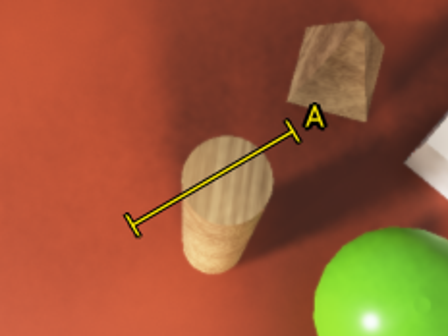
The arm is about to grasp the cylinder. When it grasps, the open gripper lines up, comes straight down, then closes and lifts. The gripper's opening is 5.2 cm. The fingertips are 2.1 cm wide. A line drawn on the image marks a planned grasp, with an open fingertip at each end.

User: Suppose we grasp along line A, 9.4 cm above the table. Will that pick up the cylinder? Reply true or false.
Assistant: true
